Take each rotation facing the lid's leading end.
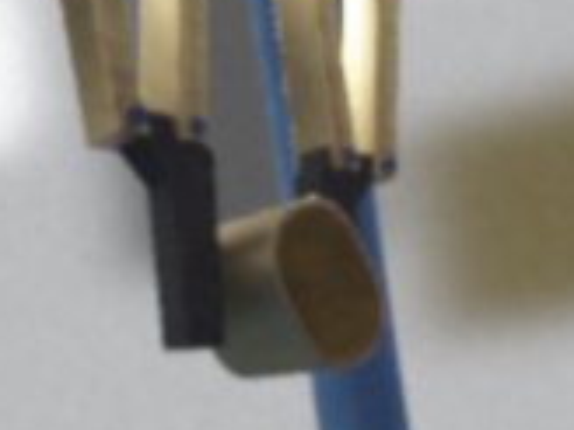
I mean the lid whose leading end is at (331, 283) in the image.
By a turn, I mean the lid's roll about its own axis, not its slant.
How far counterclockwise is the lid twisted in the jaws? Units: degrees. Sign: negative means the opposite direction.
+31
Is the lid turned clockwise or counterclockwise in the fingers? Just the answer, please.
counterclockwise
